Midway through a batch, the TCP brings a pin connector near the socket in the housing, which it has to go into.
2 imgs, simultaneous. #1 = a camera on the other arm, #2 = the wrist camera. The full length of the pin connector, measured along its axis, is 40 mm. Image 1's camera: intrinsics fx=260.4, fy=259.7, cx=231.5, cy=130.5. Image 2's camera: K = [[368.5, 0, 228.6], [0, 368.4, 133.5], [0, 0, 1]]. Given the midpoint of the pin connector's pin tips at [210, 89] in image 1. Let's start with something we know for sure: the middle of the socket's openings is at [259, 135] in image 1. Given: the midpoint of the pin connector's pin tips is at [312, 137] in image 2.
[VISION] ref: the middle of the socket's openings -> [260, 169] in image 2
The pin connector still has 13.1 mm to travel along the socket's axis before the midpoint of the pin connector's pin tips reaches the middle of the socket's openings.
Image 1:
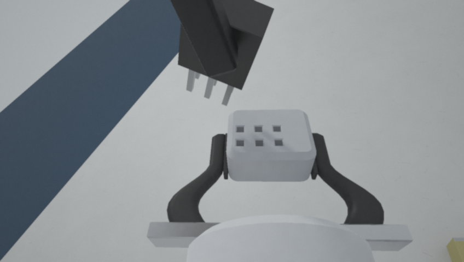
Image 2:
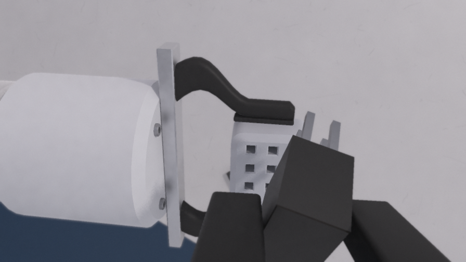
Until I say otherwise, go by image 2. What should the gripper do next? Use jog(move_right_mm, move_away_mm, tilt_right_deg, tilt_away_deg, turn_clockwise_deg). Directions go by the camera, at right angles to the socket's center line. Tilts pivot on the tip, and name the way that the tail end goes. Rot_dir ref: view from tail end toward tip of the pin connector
jog(-19.2, 17.1, 15, -14, -14)
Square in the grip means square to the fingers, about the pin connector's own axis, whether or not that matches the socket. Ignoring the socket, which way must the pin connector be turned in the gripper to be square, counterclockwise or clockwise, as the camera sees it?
It must be turned counterclockwise in the gripper.
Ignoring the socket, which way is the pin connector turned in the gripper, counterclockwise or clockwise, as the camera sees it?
It's turned clockwise in the gripper.
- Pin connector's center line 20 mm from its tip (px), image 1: [219, 55]
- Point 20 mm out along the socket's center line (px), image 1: [260, 98]
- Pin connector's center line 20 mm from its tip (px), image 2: [304, 184]
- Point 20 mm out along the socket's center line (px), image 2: [261, 201]
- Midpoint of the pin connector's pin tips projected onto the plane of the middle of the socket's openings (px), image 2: [307, 121]
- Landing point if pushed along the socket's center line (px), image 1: [213, 111]
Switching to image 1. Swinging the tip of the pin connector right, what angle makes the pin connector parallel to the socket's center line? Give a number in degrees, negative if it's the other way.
+15
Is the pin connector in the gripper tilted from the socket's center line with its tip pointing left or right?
Left
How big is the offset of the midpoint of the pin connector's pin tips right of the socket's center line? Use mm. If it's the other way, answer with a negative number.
-19.6
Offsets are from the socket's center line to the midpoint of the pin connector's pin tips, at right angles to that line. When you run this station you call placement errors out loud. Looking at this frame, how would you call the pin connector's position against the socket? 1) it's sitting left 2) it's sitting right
1
